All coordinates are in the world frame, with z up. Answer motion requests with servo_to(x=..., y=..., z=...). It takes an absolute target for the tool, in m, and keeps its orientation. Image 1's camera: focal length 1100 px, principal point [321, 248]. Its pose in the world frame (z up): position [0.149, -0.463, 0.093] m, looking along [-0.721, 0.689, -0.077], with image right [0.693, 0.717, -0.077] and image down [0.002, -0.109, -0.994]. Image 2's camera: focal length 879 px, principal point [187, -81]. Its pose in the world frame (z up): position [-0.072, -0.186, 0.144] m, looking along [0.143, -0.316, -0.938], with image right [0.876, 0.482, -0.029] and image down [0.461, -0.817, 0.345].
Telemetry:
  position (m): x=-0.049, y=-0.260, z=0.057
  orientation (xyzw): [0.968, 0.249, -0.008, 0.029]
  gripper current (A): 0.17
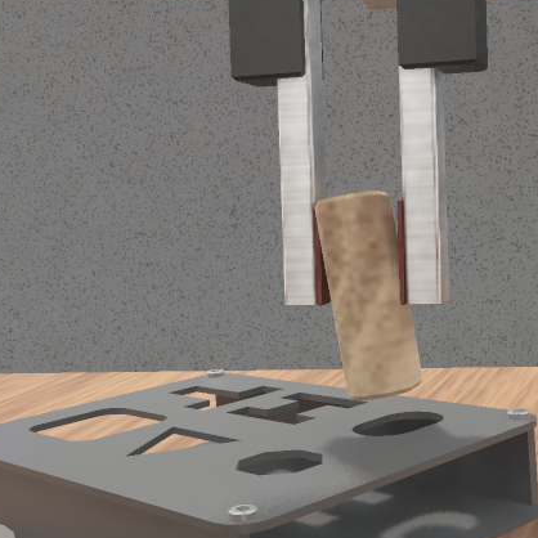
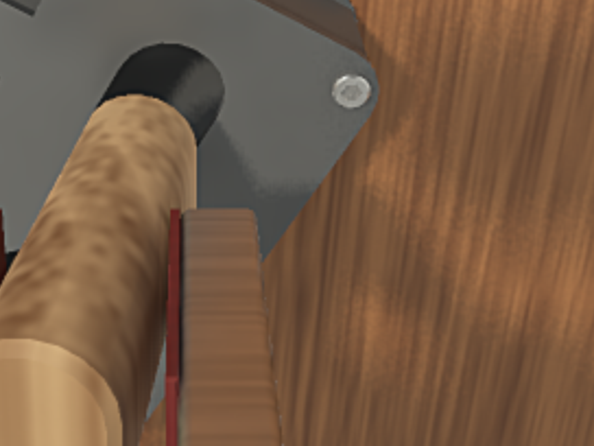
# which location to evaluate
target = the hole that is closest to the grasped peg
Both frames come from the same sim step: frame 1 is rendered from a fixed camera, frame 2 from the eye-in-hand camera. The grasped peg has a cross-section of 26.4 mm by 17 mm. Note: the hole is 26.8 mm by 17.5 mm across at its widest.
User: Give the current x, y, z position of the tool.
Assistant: x=-0.049, y=-0.260, z=0.057
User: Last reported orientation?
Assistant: [0.968, 0.249, -0.008, 0.029]
